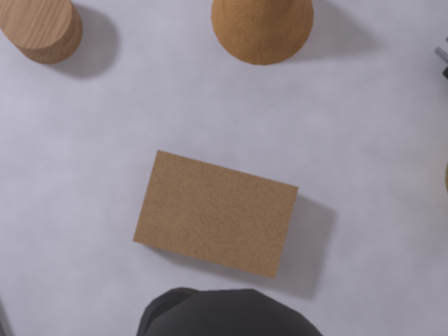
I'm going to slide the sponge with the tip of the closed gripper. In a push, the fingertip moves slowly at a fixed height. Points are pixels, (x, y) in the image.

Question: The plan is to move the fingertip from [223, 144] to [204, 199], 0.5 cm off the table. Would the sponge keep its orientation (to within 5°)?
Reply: No
